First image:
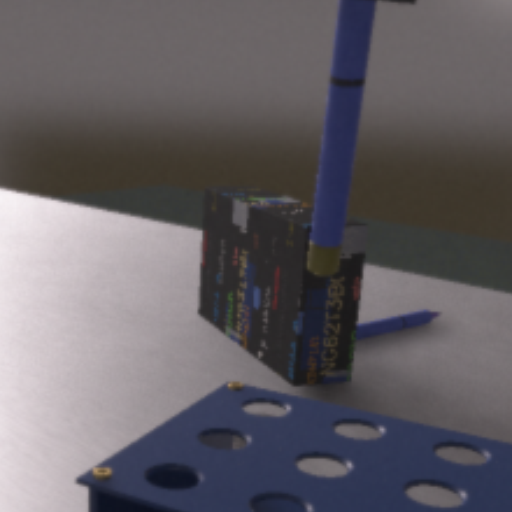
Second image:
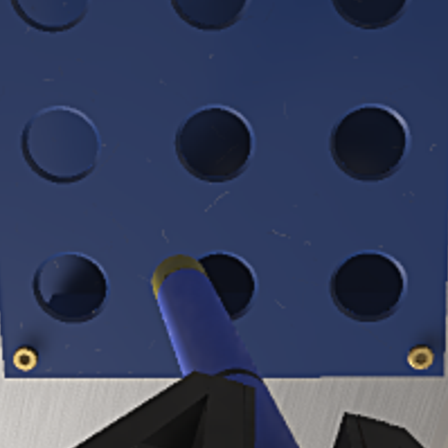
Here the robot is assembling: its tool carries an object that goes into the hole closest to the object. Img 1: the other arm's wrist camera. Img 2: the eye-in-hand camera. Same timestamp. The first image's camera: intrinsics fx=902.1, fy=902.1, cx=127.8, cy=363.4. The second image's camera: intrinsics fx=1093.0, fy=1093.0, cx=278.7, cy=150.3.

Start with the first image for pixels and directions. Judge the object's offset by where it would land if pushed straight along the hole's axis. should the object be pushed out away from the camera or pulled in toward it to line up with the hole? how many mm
pulled in toward the camera, 4 mm
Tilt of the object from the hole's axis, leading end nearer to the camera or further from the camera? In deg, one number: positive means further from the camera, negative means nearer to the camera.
15
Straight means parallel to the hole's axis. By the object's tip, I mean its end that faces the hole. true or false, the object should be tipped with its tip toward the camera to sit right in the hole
true
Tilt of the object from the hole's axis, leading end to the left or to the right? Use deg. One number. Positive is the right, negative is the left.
-2
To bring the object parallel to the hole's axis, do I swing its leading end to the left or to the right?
right
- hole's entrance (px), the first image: [323, 463]
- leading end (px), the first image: [322, 270]
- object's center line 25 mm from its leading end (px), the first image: [333, 187]
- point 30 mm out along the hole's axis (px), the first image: [332, 369]
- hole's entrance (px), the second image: [215, 143]
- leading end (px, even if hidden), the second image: [178, 279]
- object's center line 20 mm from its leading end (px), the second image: [195, 316]
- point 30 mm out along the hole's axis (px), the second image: [202, 187]
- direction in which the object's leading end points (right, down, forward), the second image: [-0.21, -0.16, 0.96]
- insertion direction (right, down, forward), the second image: [0.02, -0.28, 0.96]
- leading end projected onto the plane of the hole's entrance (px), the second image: [207, 173]
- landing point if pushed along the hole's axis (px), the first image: [304, 456]
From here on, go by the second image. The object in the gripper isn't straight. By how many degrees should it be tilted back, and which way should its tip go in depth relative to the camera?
10°, tip toward the camera
